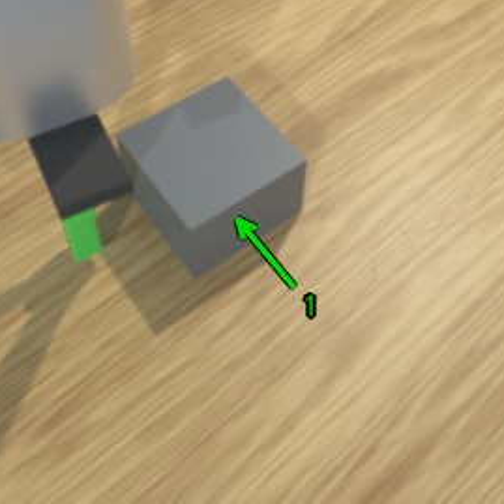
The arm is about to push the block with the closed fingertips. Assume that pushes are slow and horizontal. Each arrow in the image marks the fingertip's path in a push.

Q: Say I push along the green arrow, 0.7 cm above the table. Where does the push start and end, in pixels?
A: From (292, 285) to (239, 220)

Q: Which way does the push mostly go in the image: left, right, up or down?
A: up

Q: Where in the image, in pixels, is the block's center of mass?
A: (211, 174)

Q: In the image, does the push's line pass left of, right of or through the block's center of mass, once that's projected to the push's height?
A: Through it

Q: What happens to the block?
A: It slides along with almost no turn.
